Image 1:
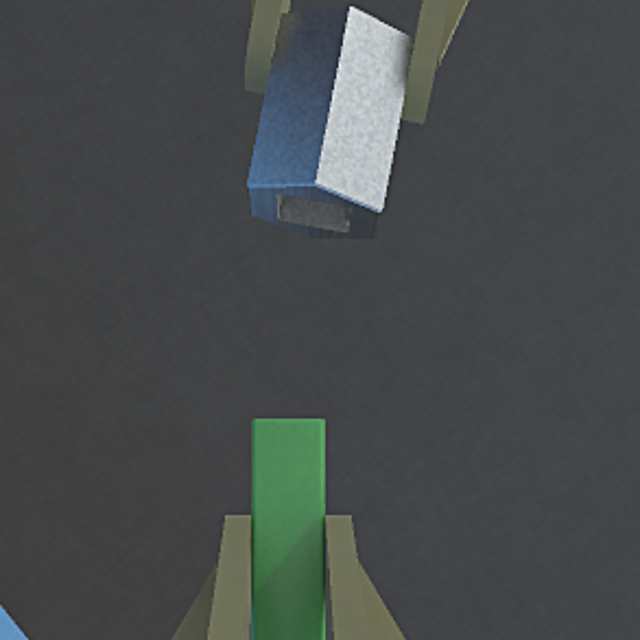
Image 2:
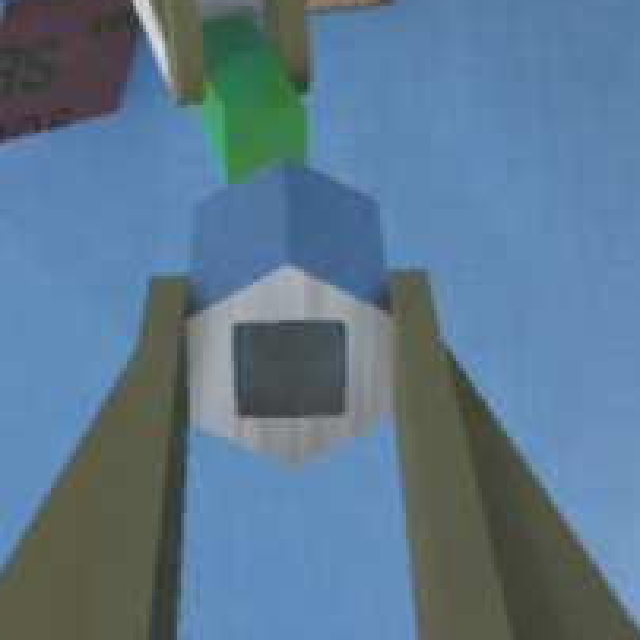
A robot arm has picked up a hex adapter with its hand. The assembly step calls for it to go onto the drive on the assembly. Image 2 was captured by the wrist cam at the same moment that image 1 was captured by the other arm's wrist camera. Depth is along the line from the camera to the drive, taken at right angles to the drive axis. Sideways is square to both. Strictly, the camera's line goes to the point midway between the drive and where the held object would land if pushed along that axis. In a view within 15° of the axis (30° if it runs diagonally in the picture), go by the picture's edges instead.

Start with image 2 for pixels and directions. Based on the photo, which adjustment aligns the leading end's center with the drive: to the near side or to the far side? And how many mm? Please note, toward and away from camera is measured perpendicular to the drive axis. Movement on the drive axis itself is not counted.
2.4 mm to the far side
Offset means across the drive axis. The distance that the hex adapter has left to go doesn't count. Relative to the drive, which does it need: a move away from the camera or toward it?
away
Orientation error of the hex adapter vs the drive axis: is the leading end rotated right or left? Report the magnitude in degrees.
10° right
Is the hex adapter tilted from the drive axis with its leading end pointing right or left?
right
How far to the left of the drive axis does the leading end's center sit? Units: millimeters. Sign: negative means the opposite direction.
2.6
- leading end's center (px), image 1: (313, 213)
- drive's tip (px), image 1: (288, 425)
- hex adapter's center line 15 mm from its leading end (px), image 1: (334, 106)
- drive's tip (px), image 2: (266, 148)
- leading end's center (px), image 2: (287, 249)
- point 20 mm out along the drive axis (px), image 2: (303, 222)
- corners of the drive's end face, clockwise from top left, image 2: (223, 113), (306, 105), (308, 183), (227, 191)
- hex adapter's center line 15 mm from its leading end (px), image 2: (289, 322)
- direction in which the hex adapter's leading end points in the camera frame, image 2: [-0.02, -0.51, 0.86]
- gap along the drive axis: 28.2 mm
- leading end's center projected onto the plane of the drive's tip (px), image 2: (237, 141)
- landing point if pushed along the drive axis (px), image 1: (313, 423)
